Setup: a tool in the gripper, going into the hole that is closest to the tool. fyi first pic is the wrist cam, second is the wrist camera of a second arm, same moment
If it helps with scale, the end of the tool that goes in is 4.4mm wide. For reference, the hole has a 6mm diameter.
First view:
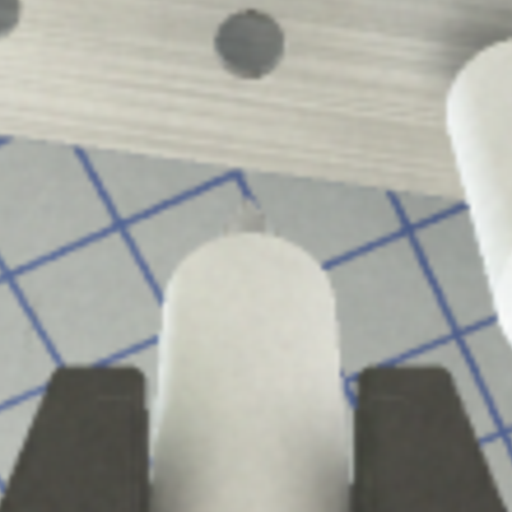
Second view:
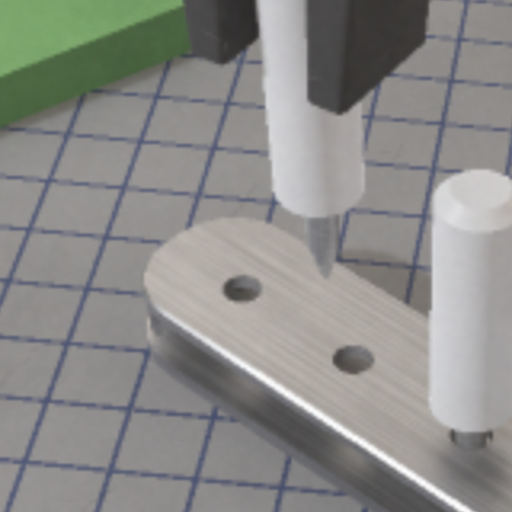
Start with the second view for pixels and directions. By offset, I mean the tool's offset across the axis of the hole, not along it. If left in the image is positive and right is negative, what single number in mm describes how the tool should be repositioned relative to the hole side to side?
-3.5 mm
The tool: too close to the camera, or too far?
Too close
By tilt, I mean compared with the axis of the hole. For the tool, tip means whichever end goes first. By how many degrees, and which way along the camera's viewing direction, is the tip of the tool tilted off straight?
3° away from the camera
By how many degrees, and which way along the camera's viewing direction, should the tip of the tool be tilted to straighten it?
3° toward the camera
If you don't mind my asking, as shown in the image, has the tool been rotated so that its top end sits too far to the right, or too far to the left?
Its top end sits 2° too far to the left.
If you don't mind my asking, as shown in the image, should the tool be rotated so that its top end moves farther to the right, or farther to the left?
Its top end should move 2° farther to the right.
